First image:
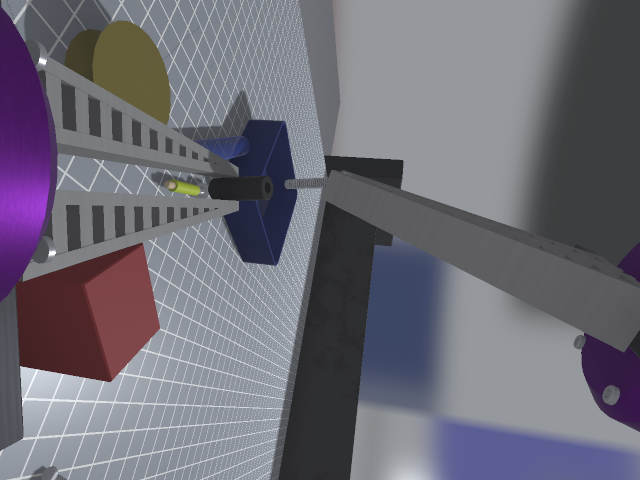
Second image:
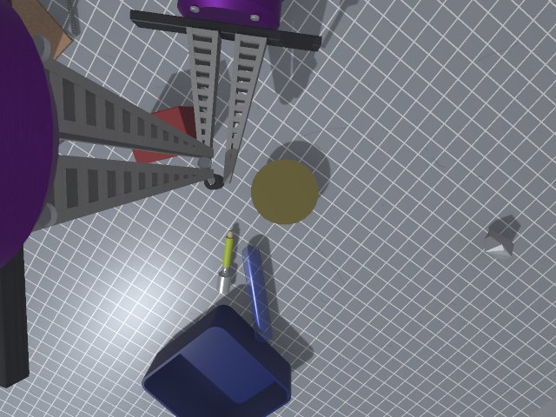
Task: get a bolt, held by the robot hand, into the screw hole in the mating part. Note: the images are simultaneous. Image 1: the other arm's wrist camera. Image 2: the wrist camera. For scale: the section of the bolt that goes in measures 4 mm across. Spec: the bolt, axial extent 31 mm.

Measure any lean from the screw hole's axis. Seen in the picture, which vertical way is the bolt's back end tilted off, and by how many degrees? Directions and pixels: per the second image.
Up, 18.1°
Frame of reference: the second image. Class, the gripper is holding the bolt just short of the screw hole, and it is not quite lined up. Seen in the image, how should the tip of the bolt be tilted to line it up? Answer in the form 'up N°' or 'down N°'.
up 18.1°
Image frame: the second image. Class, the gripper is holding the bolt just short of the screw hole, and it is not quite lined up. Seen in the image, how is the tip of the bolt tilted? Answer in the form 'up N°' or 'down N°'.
down 18.1°
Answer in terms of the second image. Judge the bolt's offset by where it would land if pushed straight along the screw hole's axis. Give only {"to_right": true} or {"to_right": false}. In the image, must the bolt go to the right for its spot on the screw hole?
{"to_right": false}
